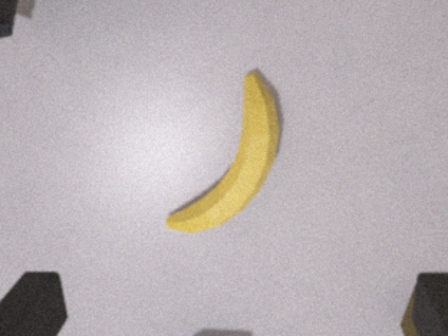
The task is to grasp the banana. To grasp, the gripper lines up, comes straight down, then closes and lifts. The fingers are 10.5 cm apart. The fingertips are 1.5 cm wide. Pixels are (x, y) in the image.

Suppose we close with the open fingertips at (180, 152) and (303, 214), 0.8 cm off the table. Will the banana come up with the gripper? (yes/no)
yes
